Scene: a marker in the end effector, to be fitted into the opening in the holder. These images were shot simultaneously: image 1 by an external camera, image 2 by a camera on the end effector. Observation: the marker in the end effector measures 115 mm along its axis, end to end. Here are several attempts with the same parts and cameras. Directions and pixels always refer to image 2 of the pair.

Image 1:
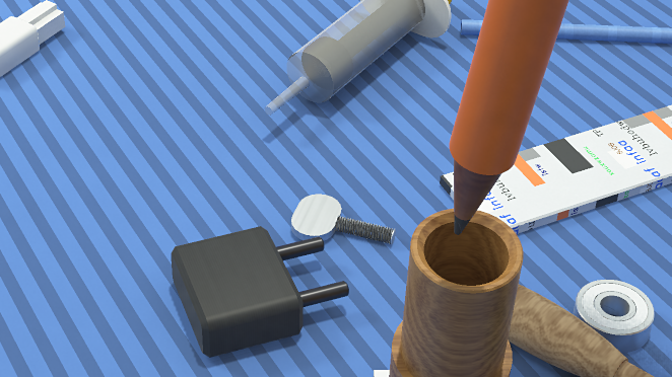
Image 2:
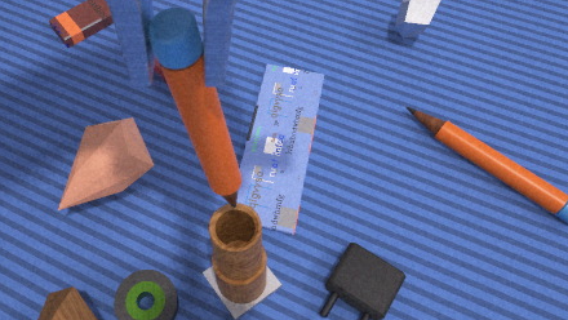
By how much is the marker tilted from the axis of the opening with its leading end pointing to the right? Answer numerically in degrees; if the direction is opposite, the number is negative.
6
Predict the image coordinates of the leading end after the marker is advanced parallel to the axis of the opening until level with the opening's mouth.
(235, 216)

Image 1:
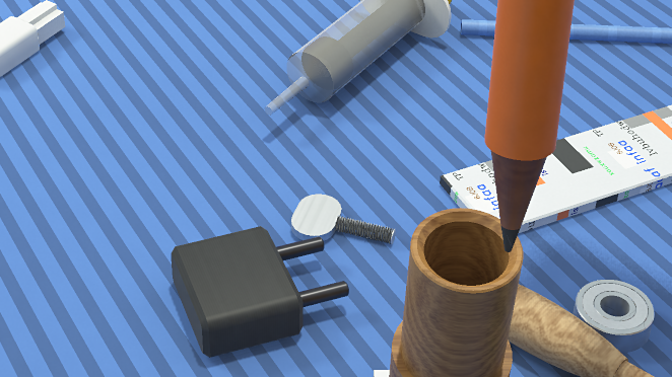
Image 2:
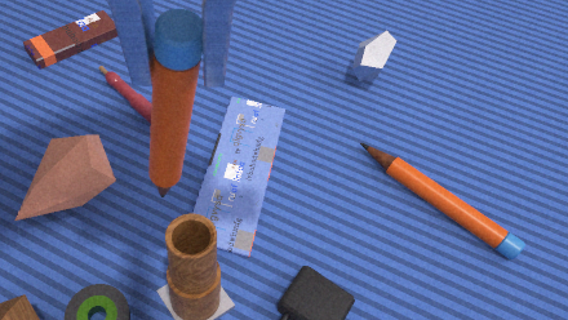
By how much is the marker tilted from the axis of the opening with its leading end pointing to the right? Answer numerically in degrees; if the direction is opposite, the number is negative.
-6
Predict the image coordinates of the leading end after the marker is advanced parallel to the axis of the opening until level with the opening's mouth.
(165, 217)

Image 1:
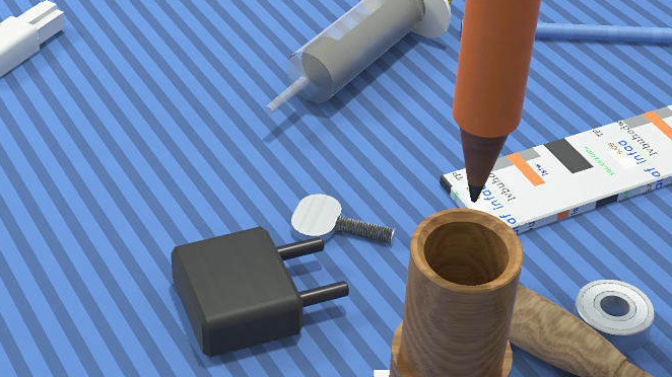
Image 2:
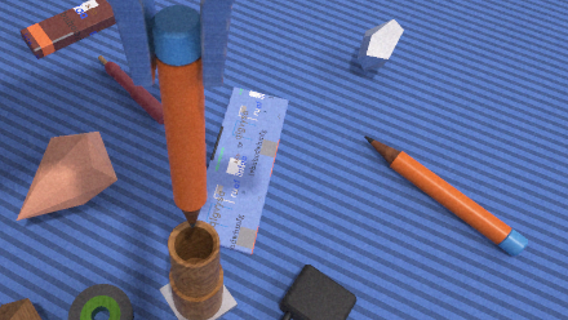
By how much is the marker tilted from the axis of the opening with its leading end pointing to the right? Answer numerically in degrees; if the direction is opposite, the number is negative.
0
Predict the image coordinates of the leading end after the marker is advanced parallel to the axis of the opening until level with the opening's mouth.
(193, 242)

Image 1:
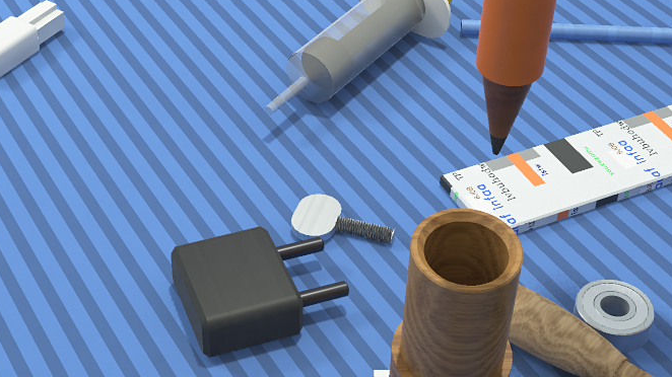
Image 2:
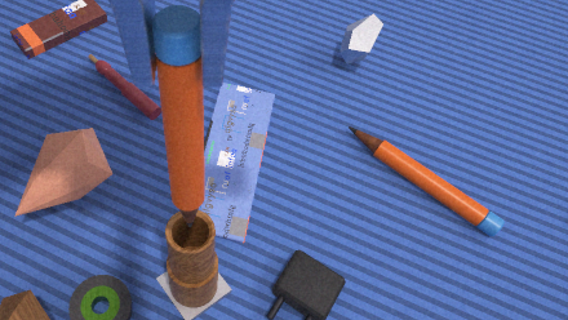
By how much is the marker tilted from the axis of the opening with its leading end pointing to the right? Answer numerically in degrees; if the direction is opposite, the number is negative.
0
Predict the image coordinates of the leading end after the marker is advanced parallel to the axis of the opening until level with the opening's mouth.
(191, 247)

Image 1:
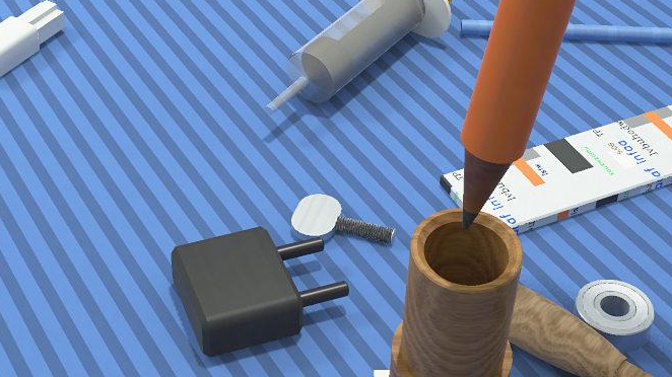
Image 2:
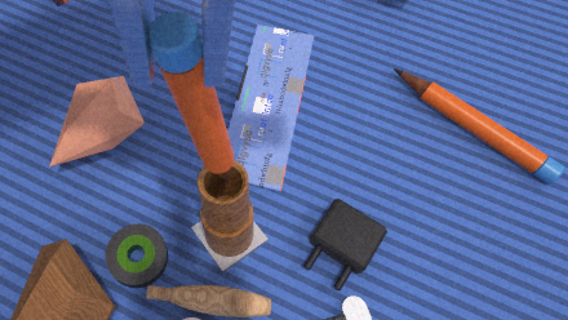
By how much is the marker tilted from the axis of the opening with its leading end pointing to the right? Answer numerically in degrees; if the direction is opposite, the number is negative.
5
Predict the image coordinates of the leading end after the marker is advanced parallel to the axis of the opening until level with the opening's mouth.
(226, 183)

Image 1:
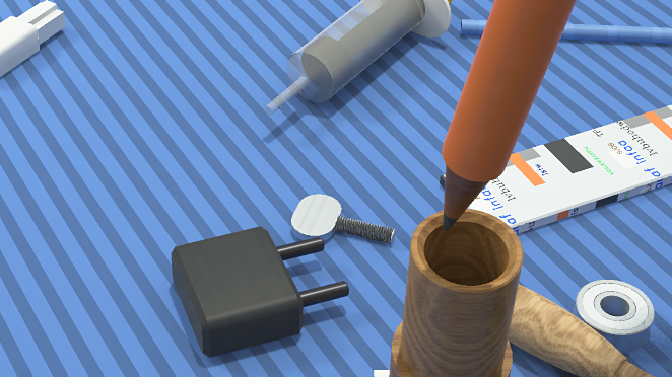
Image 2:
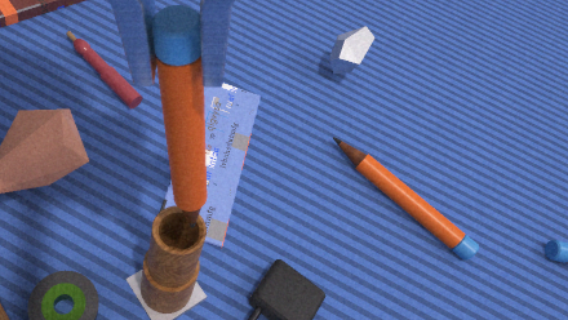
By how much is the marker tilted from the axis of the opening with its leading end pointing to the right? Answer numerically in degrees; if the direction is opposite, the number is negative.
9
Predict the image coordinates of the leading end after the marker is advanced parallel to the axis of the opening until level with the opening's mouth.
(191, 229)
